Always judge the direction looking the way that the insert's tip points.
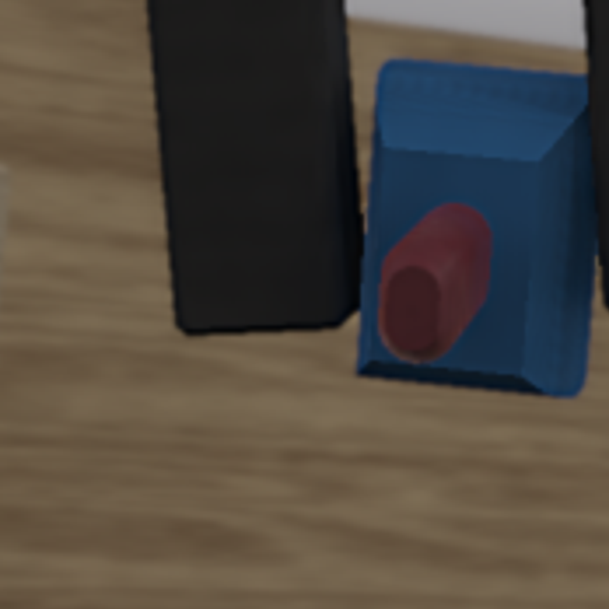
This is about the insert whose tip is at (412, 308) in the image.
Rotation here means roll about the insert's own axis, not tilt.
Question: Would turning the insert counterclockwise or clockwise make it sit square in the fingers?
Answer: Clockwise
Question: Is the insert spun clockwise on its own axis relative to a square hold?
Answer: No
